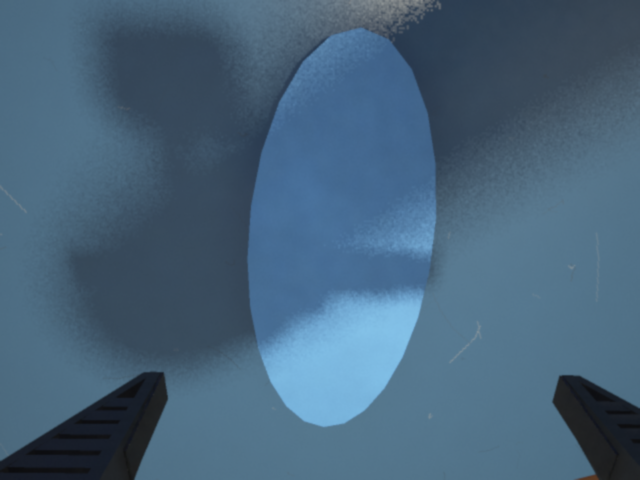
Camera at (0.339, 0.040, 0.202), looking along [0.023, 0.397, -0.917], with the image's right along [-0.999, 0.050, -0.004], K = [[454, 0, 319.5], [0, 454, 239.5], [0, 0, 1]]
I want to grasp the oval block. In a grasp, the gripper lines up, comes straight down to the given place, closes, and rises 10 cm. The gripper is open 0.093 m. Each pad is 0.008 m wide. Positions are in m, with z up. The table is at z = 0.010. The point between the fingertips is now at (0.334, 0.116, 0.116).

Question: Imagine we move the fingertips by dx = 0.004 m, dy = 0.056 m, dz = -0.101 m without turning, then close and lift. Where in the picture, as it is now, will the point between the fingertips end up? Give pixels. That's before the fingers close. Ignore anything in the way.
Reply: (338, 335)

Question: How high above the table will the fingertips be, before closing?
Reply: 0.005 m

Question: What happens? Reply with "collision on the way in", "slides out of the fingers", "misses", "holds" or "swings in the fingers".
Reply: holds
